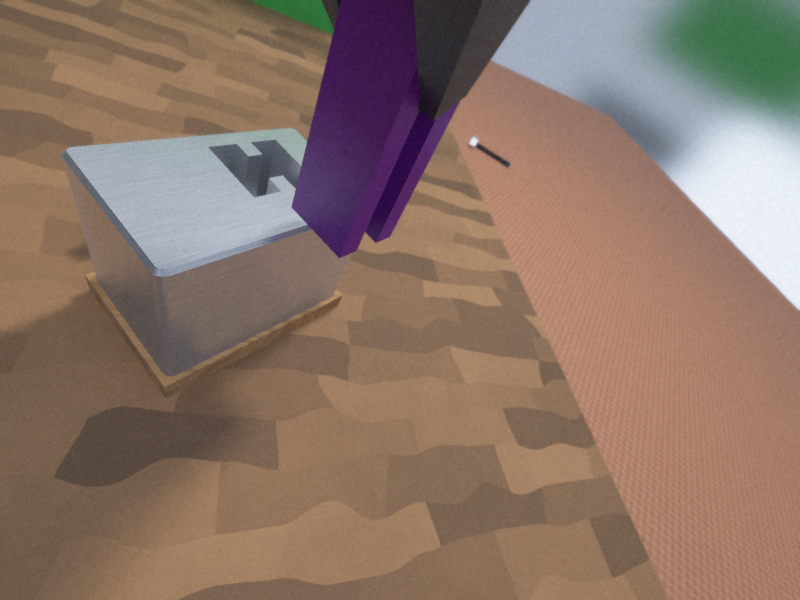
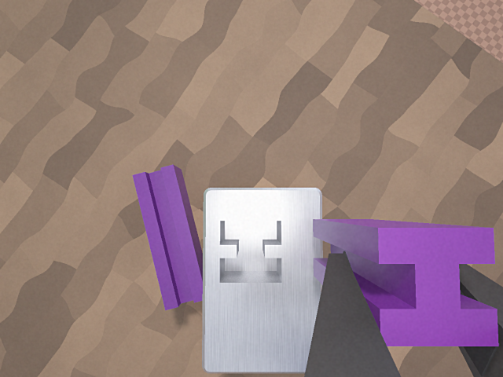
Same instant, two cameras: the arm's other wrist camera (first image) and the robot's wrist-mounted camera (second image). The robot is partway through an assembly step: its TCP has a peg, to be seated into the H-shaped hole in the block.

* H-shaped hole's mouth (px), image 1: (265, 165)
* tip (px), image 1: (342, 222)
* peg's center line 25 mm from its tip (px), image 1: (364, 165)
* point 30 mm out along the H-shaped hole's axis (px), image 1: (277, 92)
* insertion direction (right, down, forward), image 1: [-0.39, 0.60, 0.70]
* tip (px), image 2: (341, 247)
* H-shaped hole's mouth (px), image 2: (250, 251)
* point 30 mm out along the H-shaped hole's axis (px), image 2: (250, 259)
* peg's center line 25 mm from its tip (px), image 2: (357, 253)
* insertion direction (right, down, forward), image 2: [0.00, 0.06, 1.00]
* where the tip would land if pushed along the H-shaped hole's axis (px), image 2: (338, 245)
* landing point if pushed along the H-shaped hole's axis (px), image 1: (338, 234)
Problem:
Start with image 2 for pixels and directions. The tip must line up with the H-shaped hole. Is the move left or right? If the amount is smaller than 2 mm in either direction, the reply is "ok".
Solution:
left
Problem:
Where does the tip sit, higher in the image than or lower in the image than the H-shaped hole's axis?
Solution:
higher
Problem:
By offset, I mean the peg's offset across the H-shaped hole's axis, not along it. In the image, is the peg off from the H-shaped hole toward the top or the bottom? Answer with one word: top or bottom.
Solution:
top
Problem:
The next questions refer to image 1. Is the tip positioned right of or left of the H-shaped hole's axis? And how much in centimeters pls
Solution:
3.26 cm right
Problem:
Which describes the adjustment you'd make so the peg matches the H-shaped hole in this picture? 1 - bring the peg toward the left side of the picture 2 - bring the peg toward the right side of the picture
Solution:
1
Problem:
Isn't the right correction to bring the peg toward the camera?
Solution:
No
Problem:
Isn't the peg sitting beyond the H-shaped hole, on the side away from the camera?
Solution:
No
